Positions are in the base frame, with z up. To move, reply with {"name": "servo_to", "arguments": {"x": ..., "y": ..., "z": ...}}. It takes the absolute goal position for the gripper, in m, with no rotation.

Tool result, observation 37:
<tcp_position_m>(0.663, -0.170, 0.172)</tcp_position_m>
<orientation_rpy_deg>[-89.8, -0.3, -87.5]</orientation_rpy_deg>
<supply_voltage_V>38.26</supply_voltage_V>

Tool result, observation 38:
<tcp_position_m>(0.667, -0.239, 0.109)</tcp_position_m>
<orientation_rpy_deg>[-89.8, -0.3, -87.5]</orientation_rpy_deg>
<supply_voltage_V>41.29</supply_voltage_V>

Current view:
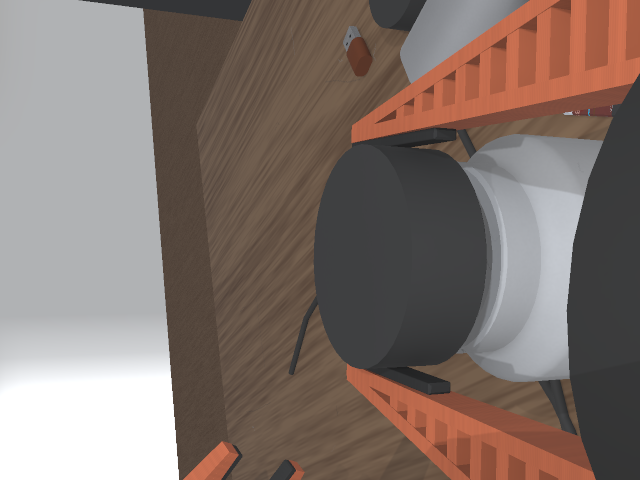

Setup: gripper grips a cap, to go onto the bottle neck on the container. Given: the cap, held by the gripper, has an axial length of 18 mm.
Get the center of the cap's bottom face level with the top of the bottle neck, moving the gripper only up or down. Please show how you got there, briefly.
Now at (0.667, -0.239, 0.109)
Move by (0.000, 0.000, -0.006)
x: 0.667 + 0.000 = 0.667
y: -0.239 + 0.000 = -0.239
z: 0.109 - 0.006 = 0.103
Answer: {"name": "servo_to", "arguments": {"x": 0.667, "y": -0.239, "z": 0.103}}

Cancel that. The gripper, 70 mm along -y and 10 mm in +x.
{"name": "servo_to", "arguments": {"x": 0.677, "y": -0.309, "z": 0.109}}

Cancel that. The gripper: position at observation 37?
(0.663, -0.170, 0.172)
